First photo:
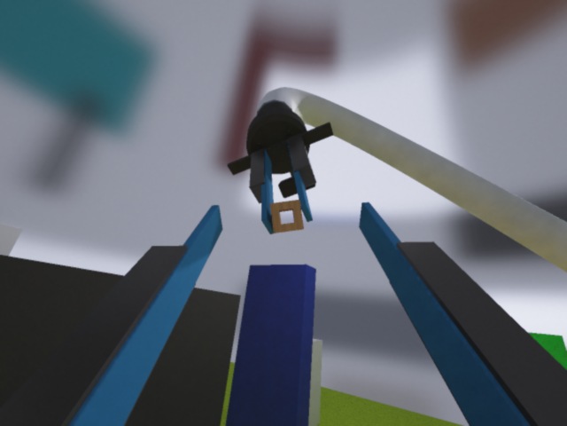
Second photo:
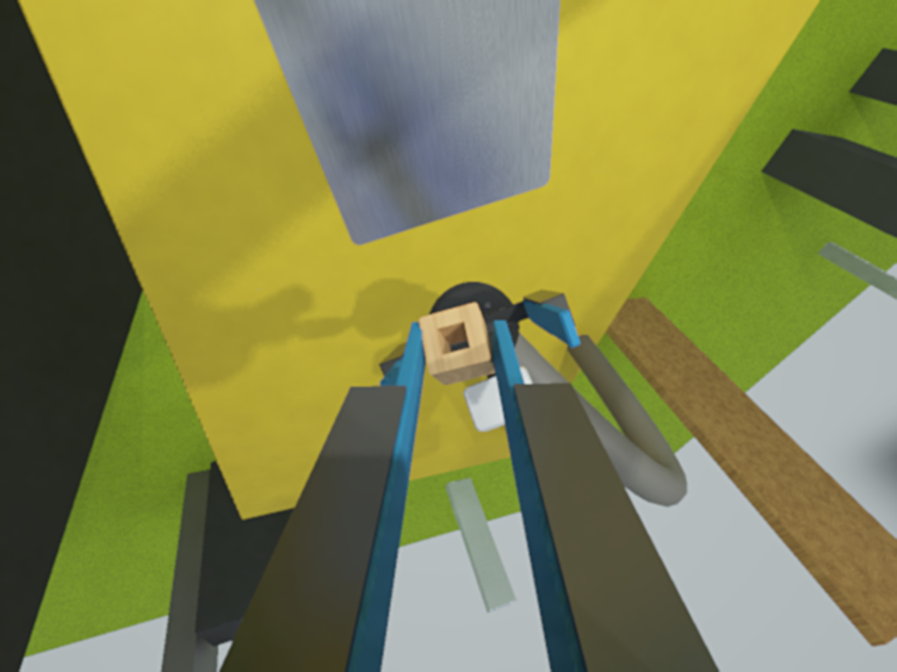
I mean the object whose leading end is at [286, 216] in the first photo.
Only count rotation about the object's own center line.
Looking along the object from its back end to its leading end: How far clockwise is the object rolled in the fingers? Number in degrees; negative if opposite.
-11
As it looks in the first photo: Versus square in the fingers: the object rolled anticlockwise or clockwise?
clockwise
